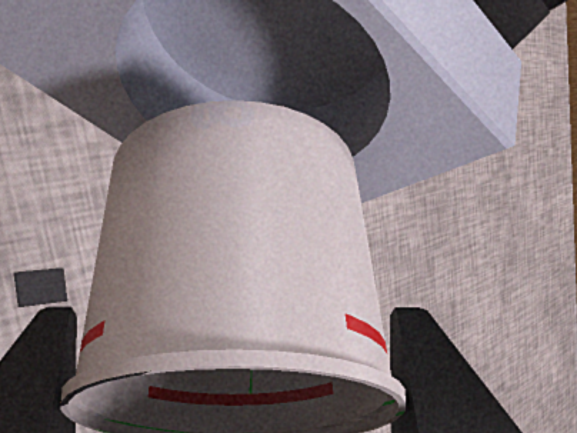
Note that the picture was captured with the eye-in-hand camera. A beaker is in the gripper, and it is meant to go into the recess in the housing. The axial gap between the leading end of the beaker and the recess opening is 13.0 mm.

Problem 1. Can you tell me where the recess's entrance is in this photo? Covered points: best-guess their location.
x=250, y=91

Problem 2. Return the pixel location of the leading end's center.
x=233, y=183

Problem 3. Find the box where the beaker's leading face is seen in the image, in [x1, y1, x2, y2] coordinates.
[113, 100, 354, 241]

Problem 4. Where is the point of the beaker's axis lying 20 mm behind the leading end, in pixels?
x=233, y=288

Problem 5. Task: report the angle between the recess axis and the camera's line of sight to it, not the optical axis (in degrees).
49.5°

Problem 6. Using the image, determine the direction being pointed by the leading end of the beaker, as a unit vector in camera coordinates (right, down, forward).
[0.00, -0.95, 0.32]

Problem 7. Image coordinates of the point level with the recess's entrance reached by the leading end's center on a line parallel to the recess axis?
x=248, y=122

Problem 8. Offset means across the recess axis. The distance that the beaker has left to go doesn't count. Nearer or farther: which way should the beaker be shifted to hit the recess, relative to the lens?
Nearer

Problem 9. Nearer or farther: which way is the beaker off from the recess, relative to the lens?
Farther

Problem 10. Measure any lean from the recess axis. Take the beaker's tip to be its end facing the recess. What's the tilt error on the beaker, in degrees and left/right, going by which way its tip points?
11.8° left

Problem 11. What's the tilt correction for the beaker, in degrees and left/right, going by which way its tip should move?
11.8° right

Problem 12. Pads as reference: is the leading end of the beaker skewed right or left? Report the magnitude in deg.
0.0°

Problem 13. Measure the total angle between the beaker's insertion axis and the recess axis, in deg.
11.9°
